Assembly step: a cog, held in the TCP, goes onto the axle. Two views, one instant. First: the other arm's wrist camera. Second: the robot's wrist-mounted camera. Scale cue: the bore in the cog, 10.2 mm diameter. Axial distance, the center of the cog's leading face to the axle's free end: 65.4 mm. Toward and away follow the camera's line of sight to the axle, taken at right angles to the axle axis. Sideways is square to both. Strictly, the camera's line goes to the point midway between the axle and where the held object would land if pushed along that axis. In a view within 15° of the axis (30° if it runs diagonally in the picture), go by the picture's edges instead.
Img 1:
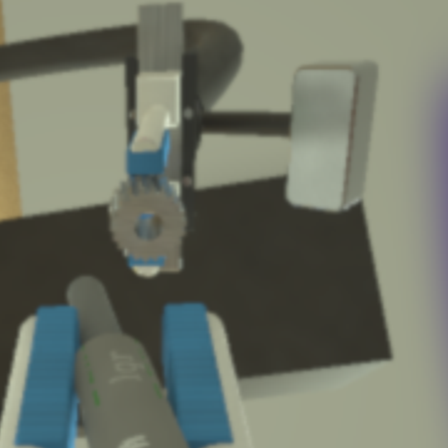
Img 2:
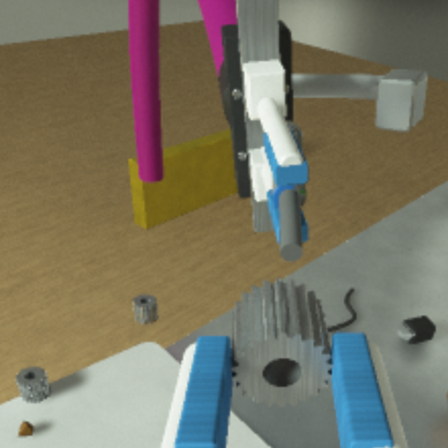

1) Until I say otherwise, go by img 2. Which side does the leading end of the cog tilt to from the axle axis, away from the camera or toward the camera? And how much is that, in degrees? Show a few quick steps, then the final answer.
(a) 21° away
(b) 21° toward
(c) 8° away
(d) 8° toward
Leading end at (277, 317)
20 mm back along its center line: (281, 364)
If it were straight, that would be at (278, 371)
The difference has a component of 6.7 px toward the camera
At about 2.35 px/mm, that's 6.7 / 2.35 = 2.9 mm
Its tail end leans asin(2.9 / 20) = 8° that way, so its leading end points away from the camera
Answer: c
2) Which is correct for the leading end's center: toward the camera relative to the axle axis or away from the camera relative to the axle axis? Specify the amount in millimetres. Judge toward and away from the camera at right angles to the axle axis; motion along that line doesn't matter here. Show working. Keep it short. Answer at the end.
Img 2: leading end at (277, 317), axle at (291, 252)
Img 1: leading end at (148, 226), axle at (85, 293)
Let g be the gap along the axis, d the offset away from img 2's camera, and s the offset to the right in img 2
s ≈ -5.3 mm
In img 2 it looks 17.8 mm out along the axis: 0.63 g + 0.77 d + 0.01 s = 17.8
In img 1 it looks 28.3 mm across the axis (right is positive): -0.97 d + 0.24 s = 28.3
Solving: g = 65.6 mm, d = -30.5 mm
Answer: toward, 30.5 mm
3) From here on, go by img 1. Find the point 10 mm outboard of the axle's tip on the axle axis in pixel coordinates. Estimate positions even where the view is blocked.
(80, 278)
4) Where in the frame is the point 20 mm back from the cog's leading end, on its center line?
(145, 208)
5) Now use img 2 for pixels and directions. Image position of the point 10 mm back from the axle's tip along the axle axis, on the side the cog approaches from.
(292, 269)
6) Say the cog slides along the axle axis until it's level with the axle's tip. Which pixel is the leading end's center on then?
(276, 186)
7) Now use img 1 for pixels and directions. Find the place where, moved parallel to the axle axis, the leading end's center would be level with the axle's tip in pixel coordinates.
(202, 301)
